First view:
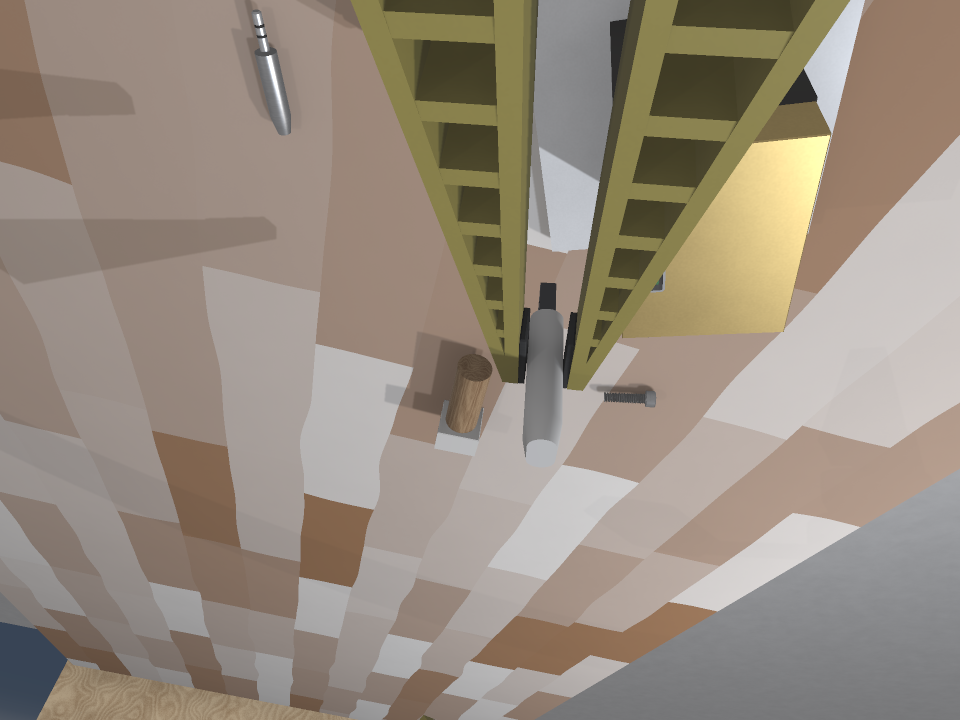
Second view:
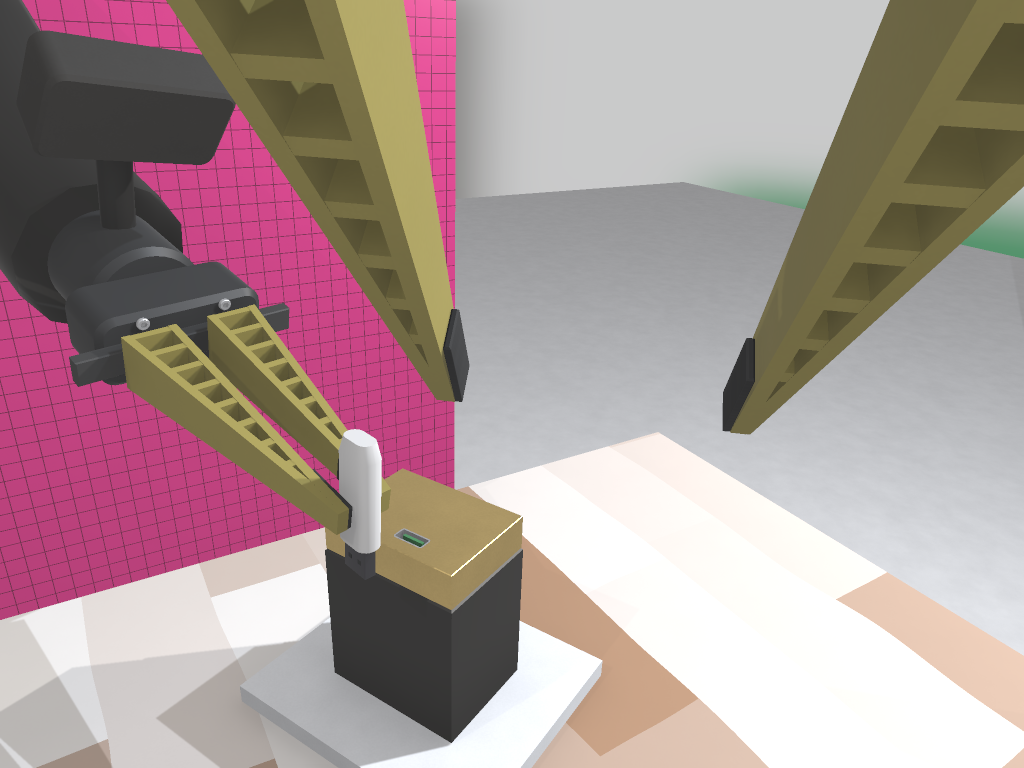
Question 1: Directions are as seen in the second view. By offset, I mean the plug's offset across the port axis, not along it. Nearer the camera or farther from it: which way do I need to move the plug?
Farther from it.
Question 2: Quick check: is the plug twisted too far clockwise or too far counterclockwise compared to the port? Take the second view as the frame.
clockwise
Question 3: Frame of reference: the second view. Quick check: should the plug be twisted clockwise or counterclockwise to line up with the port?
counterclockwise
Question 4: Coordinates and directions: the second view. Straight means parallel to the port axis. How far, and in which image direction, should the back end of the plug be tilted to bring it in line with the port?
2.7° to the left
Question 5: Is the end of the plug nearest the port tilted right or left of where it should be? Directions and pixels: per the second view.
left
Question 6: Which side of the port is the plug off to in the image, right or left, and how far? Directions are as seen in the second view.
Left, 19 mm
